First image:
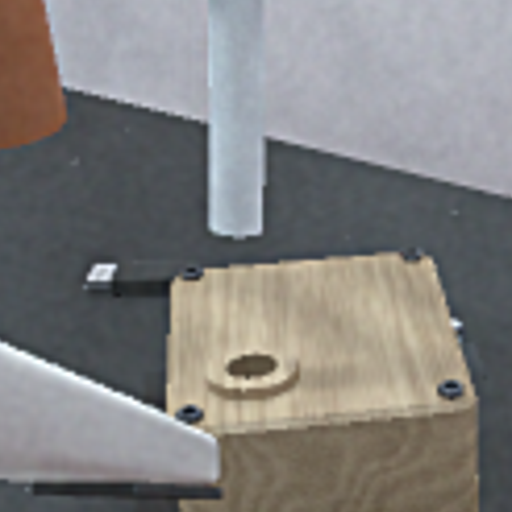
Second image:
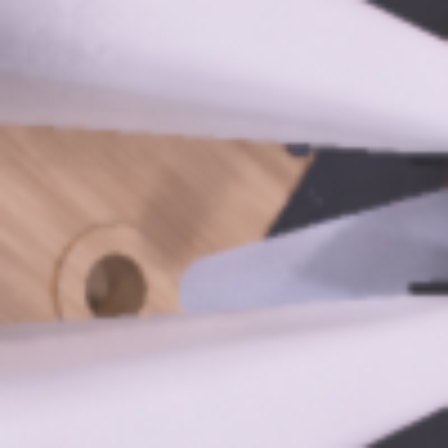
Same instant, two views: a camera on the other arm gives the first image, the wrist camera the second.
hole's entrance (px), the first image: [251, 366]
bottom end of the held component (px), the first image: [237, 228]
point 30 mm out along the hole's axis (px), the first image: [235, 243]
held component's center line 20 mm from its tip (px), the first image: [236, 134]
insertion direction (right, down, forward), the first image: [0.02, 0.81, 0.58]
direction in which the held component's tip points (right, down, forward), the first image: [-0.08, 0.87, 0.49]
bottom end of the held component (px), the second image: [211, 294]
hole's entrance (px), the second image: [115, 289]
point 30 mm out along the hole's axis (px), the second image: [198, 297]
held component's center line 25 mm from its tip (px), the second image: [298, 273]
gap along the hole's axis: 33 mm
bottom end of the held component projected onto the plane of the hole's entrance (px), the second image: [118, 286]
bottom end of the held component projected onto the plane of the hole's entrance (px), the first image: [254, 365]
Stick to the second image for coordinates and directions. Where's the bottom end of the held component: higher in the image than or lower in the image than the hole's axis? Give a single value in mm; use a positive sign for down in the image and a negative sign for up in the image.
-1
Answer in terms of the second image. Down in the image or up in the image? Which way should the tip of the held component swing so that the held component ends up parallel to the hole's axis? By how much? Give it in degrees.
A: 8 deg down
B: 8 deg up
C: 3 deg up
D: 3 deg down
B
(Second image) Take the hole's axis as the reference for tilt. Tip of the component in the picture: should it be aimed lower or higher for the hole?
higher
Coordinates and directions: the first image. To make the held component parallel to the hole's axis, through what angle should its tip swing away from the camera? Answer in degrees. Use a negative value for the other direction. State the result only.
5
